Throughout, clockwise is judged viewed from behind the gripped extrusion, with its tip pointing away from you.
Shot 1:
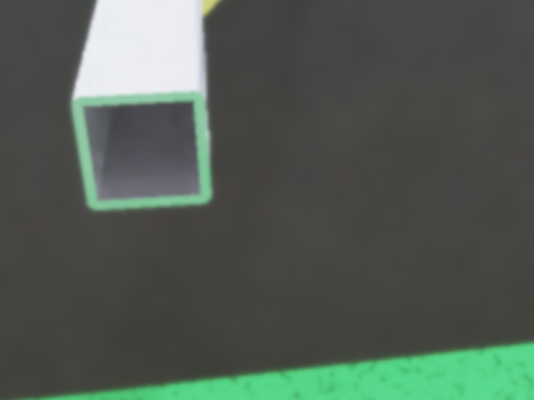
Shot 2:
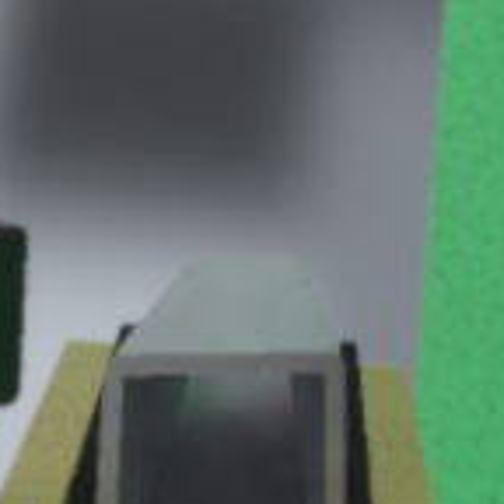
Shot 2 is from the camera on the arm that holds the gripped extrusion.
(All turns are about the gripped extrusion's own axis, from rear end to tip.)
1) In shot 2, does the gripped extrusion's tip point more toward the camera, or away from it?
away
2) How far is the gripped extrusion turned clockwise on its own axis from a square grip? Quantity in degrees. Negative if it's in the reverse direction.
-5
